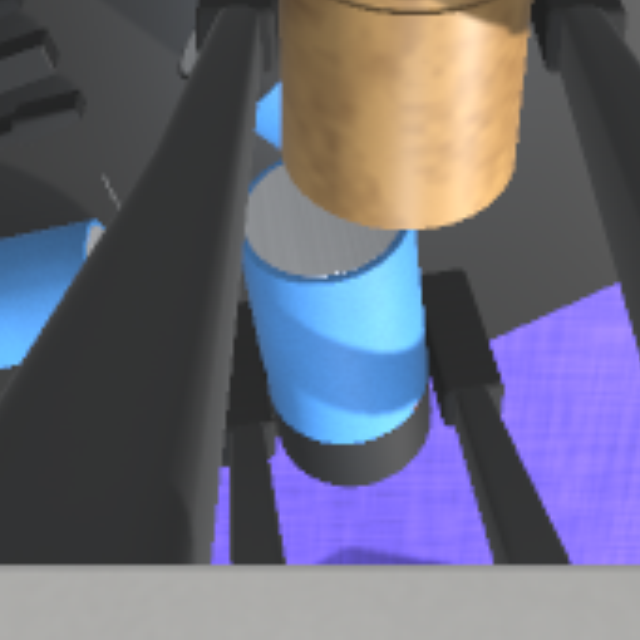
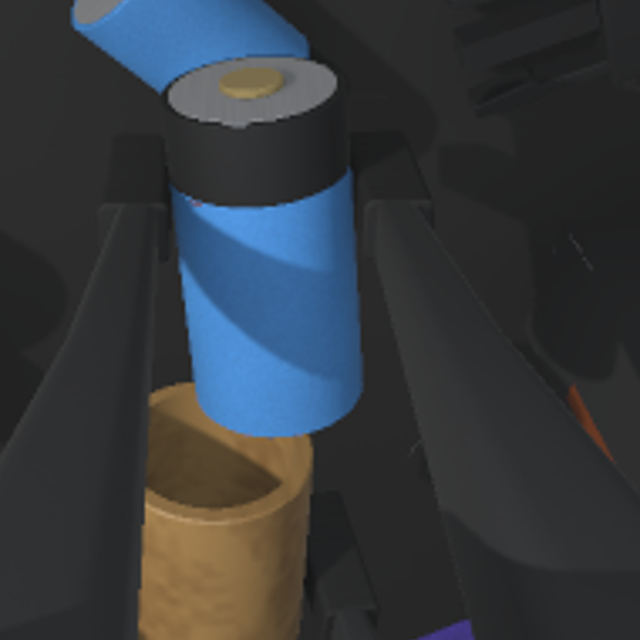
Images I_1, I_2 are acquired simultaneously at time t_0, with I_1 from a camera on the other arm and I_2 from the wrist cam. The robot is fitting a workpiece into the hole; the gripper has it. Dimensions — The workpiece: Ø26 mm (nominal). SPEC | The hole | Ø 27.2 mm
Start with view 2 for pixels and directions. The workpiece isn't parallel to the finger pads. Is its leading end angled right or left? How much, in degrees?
right, 5°
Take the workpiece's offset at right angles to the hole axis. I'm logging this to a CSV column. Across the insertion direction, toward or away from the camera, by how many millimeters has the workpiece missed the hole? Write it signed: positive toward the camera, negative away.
-1.9
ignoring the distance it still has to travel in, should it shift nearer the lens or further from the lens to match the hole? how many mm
nearer the lens, 1.9 mm
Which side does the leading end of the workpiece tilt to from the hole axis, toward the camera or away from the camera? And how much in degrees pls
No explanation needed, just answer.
toward, 2°
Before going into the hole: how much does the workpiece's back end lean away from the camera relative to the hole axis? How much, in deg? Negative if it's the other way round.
2
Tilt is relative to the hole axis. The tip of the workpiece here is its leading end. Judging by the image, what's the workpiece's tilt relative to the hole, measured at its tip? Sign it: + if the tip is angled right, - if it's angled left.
7°
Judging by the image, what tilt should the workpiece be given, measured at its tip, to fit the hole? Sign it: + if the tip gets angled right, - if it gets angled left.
-7°
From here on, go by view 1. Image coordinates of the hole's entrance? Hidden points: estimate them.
(397,148)
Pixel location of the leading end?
(323,210)
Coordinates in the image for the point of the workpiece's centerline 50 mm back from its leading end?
(354,415)
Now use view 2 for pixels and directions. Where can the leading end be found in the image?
(278,385)
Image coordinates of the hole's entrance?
(210,445)
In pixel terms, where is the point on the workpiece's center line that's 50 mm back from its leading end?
(251,87)
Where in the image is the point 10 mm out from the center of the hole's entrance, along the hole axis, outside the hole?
(212,395)
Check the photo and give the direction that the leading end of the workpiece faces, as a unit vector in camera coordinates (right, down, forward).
[0.11, 0.91, 0.40]
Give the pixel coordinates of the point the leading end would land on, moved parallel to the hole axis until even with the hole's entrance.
(275,441)
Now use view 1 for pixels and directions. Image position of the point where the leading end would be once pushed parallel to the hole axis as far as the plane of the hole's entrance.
(323,151)
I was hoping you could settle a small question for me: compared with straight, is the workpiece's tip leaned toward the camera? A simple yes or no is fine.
Yes
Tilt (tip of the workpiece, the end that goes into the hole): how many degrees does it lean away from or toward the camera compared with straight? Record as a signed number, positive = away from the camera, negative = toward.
-4°
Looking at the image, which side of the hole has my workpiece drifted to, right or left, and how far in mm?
Left, 10.4 mm
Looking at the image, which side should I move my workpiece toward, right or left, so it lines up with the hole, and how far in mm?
Right, 10.4 mm
